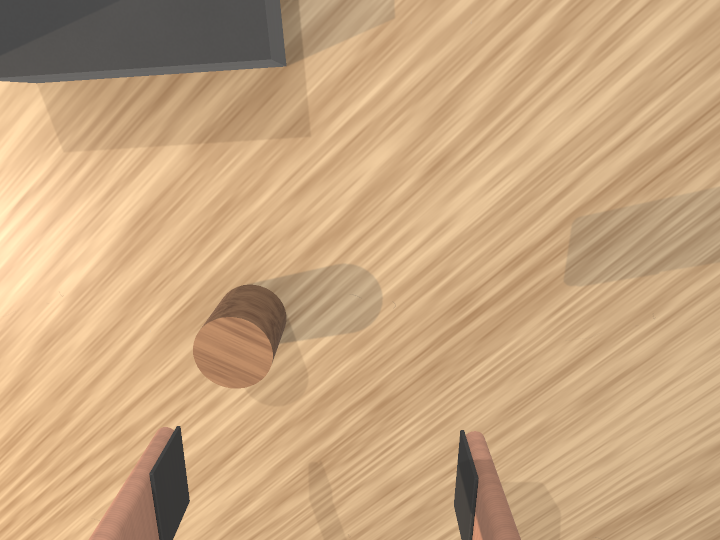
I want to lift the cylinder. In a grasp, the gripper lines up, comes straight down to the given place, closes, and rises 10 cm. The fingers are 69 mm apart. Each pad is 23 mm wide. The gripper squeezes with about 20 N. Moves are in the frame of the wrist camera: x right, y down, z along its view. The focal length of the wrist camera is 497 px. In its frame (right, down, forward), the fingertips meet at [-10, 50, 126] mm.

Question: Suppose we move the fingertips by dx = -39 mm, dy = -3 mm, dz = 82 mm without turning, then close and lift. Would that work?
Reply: No

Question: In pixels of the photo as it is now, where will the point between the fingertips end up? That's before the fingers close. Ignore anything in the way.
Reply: [243, 382]

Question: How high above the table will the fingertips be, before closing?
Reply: 17 mm
